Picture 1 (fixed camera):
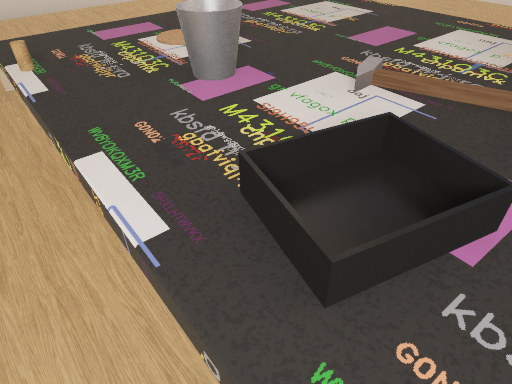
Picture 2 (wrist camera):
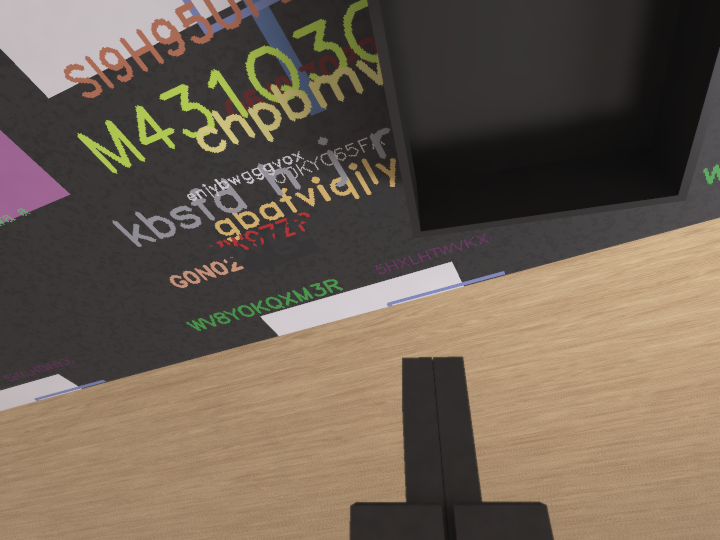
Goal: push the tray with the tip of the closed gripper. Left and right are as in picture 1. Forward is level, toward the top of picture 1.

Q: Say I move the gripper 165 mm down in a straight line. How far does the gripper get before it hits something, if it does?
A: About 121 mm
